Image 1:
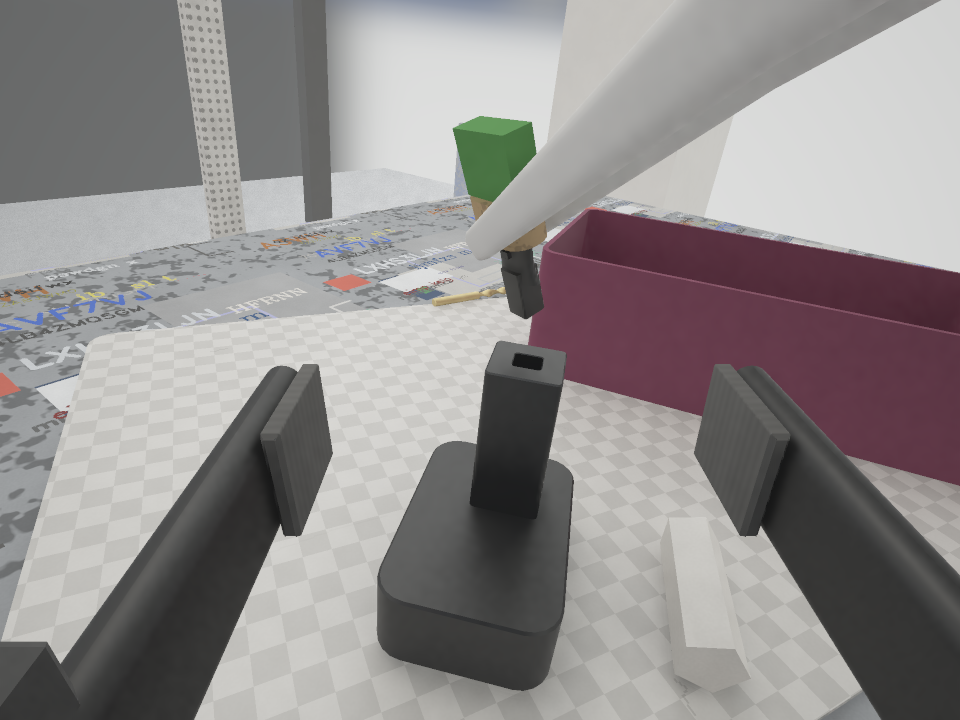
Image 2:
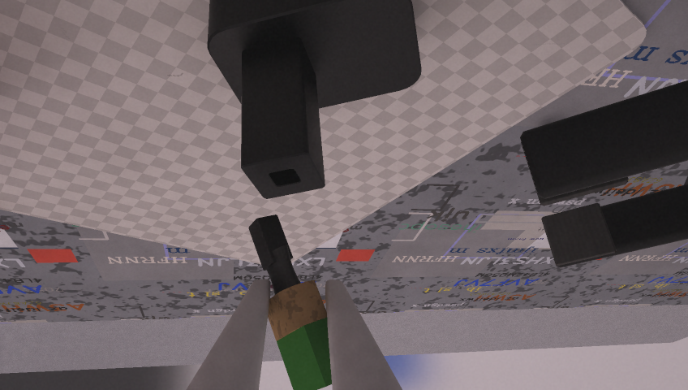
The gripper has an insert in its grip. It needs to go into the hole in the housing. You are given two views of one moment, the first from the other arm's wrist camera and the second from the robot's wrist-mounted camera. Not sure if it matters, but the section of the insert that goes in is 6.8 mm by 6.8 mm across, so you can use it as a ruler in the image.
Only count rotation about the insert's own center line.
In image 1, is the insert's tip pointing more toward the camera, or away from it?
away

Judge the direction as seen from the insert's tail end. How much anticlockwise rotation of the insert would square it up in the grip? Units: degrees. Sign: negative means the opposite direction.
26
